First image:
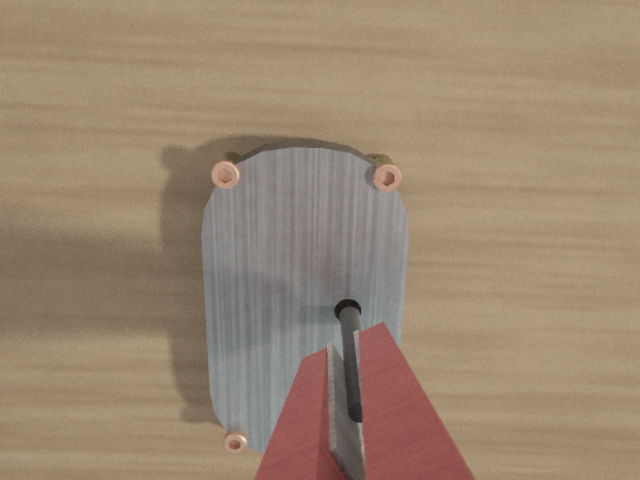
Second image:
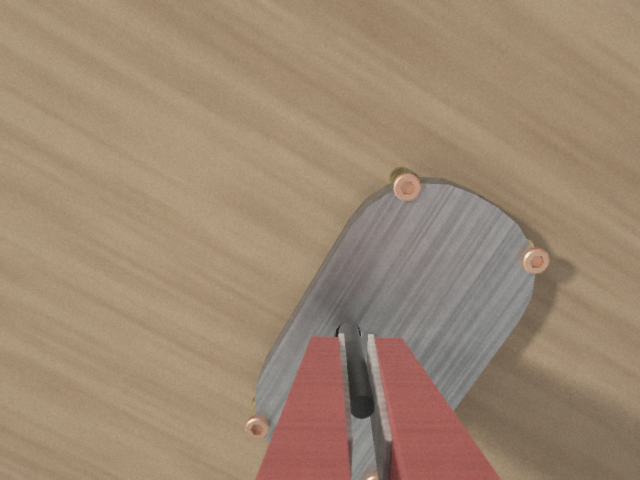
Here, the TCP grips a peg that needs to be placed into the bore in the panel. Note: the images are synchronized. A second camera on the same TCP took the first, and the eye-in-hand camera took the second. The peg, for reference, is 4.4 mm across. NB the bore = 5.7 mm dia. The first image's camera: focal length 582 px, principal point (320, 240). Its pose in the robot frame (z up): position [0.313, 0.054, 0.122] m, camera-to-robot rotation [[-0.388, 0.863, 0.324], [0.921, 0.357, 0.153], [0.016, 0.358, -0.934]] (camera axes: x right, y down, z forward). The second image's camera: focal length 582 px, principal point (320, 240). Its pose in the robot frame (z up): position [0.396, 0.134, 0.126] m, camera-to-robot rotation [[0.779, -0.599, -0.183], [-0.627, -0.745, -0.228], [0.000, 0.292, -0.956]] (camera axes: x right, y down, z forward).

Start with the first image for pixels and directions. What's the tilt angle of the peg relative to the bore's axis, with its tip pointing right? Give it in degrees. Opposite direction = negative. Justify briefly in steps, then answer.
Tip at (349, 315)
30 mm back along its center line: (360, 407)
If it were straight, that would be at (360, 400)
The difference has a component of 1.4 px left
At about 5.87 px/mm, that's 1.4 / 5.87 = 0.2 mm
Its back end leans asin(0.2 / 30) = 0° that way
Answer: 0
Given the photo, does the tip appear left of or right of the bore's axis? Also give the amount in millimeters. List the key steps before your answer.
Tip at (349, 315), bore at (347, 311)
Gap along the axis ≈ 0.3 mm
Pushed straight in, it lands at (349, 314)
Its miss has a component of 1.3 px right
Scale that way ≈ 4.59 px/mm
Offset = 1.3 / 4.59 = 0.3 mm
Answer: right, 0.3 mm
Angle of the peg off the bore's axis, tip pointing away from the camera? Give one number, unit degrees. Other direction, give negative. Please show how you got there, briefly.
If it were straight, the peg would be seen about 29° from end-on
It's seen about 31° from end-on
Its back end leans 31 - 29 = 2° away from the camera, so its tip points toward the camera
Answer: -2
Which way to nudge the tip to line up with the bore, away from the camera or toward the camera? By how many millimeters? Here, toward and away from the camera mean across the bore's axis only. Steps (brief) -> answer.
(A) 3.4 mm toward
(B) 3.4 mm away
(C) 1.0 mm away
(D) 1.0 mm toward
The first image: tip at (349, 315), bore at (347, 311)
The second image: tip at (348, 331), bore at (348, 335)
Let g be the gap along the axis, d the offset away from the first image's camera, and s the offset to the right in the first image
s ≈ 0.3 mm
In the first image it looks 1.0 mm out along the axis: 0.47 g + 0.88 d = 1.0
In the second image it looks -0.8 mm out along the axis: 0.44 g - 0.8 d - 0.4 s = -0.8
Solving: g = 0.3 mm, d = 1.0 mm
Answer: D
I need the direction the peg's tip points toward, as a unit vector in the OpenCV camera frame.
[-0.01, -0.40, 0.91]
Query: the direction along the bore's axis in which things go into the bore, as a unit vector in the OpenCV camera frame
[-0.02, -0.36, 0.93]
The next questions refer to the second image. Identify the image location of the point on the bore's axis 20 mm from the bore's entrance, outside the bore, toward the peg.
(352, 382)
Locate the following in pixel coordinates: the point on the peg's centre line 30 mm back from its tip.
(361, 402)
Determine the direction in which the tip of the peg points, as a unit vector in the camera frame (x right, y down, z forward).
[-0.02, -0.25, 0.97]
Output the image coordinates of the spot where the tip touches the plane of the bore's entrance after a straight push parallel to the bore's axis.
(348, 331)
